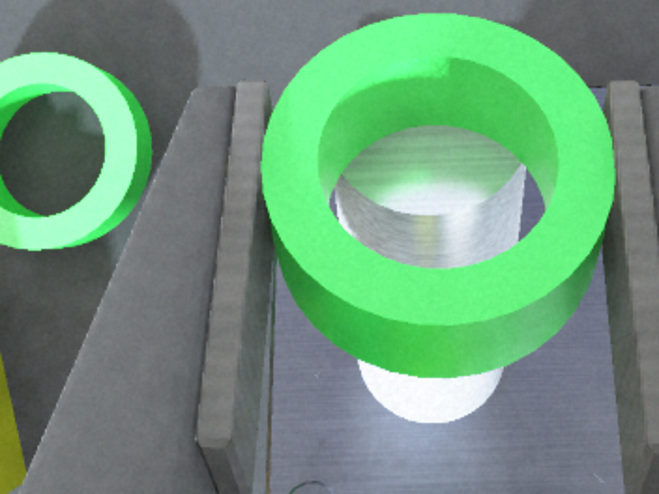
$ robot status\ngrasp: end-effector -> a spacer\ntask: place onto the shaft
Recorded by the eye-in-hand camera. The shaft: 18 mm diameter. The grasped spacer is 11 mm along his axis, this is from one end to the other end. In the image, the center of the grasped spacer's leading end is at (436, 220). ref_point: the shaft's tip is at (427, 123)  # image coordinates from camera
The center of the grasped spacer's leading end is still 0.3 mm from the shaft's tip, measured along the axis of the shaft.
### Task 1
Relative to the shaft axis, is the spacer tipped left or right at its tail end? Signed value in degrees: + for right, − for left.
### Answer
+1
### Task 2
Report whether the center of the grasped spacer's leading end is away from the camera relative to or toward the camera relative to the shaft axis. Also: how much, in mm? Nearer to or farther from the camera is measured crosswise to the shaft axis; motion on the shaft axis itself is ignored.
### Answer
9.7 mm toward
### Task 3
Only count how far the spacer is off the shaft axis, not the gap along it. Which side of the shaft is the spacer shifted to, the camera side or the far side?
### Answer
The camera side, 9.7 mm.
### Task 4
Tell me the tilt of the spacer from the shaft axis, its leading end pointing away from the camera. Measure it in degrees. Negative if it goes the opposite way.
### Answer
0
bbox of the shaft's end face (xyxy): [327, 40, 529, 214]
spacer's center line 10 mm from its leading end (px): (437, 162)
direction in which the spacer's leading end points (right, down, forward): [0.03, 0.60, 0.80]
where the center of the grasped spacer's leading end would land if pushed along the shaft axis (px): (436, 222)
